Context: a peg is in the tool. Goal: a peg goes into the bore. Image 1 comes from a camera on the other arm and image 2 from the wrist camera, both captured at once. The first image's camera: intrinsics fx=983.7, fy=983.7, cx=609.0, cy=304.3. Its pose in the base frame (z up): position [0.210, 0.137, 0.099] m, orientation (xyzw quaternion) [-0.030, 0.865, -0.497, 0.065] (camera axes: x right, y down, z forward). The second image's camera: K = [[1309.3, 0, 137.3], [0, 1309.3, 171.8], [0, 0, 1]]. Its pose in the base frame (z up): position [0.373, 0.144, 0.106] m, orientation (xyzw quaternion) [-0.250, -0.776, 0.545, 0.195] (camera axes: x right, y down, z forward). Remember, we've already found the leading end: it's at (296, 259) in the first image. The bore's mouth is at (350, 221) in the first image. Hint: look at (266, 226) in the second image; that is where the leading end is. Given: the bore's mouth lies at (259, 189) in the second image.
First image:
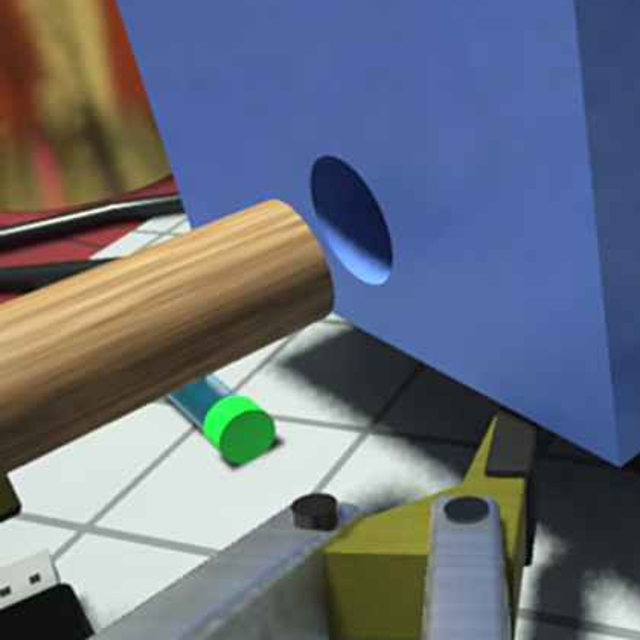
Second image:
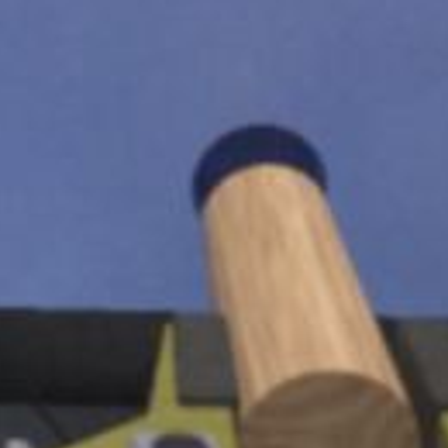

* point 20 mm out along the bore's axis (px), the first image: (208, 282)
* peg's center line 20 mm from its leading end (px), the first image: (143, 327)
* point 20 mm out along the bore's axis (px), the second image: (275, 247)
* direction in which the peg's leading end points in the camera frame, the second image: [-0.01, -0.33, 0.94]
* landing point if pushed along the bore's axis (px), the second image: (259, 202)
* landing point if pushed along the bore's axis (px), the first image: (354, 234)

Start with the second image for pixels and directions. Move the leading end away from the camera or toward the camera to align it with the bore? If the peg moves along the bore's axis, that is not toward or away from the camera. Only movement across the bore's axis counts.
toward

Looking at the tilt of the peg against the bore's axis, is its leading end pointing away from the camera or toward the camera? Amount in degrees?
0 deg

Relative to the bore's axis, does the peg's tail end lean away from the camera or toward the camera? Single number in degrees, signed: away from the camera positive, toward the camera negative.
0

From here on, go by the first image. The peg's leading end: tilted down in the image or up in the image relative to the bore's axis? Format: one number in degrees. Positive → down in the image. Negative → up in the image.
0

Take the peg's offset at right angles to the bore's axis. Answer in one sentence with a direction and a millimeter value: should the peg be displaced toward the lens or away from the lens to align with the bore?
It should be displaced 1 mm toward the lens.
